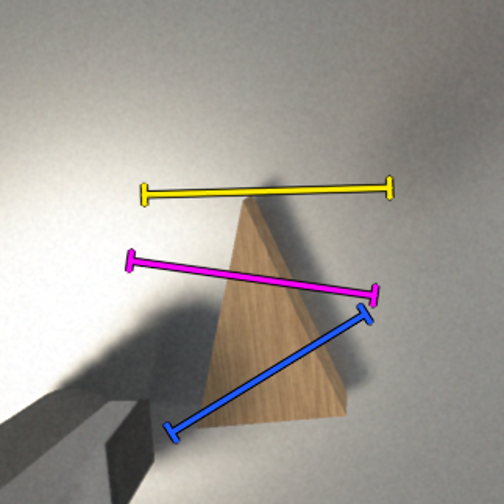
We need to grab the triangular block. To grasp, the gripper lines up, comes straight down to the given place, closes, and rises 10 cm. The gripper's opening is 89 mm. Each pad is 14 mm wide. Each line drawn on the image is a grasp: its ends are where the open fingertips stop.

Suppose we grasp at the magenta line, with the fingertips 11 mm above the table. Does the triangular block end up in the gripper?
Yes
